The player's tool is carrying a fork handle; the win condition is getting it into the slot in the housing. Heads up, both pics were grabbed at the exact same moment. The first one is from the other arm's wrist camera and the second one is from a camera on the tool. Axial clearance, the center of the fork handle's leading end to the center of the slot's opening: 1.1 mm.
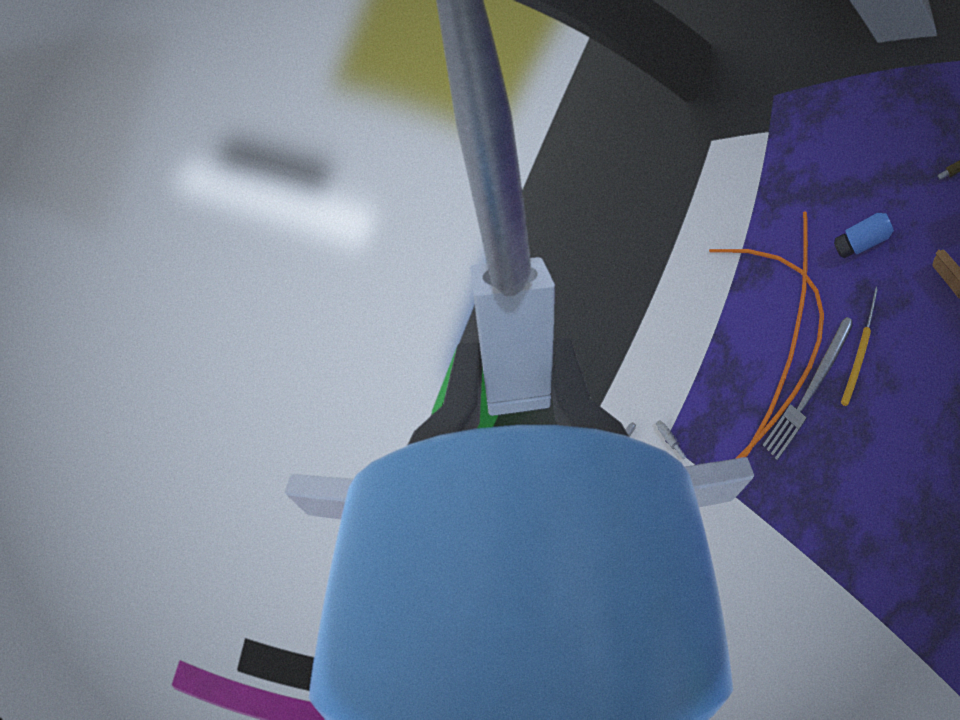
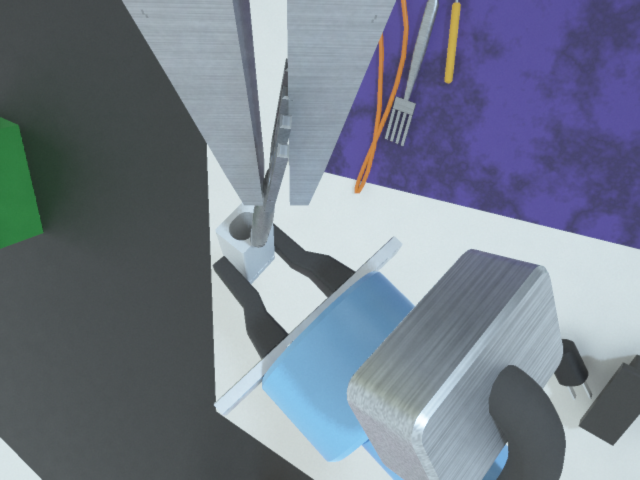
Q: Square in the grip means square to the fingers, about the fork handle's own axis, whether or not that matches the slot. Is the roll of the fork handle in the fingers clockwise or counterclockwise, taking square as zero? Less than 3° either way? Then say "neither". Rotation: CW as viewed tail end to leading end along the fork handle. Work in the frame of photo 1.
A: Clockwise
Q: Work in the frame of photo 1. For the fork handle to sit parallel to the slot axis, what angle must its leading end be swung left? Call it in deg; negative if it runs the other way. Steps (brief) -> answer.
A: Leading end at (513, 288)
50 mm back along its center line: (472, 56)
If it were straight, that would be at (495, 52)
The difference has a component of 21.9 px left
At about 6.2 px/mm, that's 21.9 / 6.2 = 3.5 mm
Its tail end leans asin(3.5 / 50) = 4° that way, so its leading end points right
Answer: 4
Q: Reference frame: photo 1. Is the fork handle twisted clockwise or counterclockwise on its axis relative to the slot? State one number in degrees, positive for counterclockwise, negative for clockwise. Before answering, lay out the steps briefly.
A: Across its leading end, its midline runs from (504, 295) to (522, 281)
Matched to the slot, that would run from (500, 290) to (526, 285)
So it's rolled about 36° counterclockwise
Answer: 36
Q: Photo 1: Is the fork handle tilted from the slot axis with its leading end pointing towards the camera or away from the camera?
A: Away
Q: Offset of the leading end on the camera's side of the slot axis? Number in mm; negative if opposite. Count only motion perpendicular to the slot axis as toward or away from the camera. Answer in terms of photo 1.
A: 8.1
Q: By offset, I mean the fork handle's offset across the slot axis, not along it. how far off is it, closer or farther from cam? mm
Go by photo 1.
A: closer, 8.1 mm
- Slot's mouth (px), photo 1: (510, 274)
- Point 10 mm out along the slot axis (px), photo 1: (507, 237)
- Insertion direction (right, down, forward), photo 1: [0.09, 0.75, 0.66]
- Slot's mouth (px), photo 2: (244, 226)
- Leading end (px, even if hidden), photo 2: (258, 237)
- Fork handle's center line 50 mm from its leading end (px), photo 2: (265, 205)
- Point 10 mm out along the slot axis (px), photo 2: (242, 215)
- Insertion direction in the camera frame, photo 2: [-0.07, 0.39, 0.92]
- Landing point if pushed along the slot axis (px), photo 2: (258, 238)
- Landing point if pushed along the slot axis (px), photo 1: (513, 292)
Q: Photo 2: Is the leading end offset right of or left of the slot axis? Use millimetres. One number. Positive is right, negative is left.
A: 4.9
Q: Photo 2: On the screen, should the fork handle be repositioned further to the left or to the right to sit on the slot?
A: It should be repositioned further to the left.
